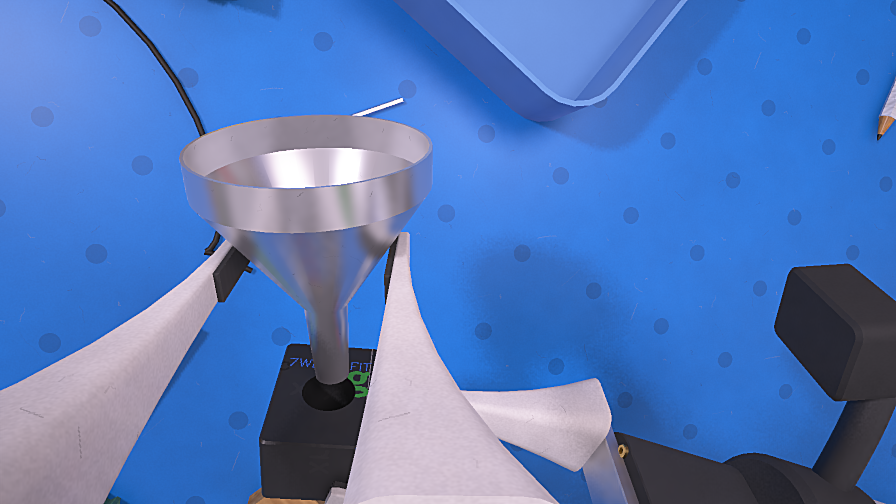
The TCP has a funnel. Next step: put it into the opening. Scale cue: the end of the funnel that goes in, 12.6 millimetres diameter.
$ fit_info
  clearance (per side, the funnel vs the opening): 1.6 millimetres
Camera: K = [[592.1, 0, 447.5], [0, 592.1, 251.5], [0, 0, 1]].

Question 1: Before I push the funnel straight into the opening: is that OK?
No. Swing the funnel's back end 6 deg right and 4 deg toward the camera, pivoting on its tip. Move the funnel 6 mm toward the camera. Then slide it straight in.
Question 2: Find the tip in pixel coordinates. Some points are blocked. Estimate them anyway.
(332, 373)
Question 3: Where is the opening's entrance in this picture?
(329, 391)
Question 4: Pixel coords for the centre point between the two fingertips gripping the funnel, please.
(323, 241)
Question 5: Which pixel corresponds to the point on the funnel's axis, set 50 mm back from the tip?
(318, 225)
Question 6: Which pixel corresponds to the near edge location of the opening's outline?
(328, 411)
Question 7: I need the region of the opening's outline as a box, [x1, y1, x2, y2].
[301, 373, 355, 411]
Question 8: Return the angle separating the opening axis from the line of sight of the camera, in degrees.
46 deg
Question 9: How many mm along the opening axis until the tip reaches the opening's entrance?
1 mm
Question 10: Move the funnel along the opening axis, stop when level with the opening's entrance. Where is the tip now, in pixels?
(332, 377)
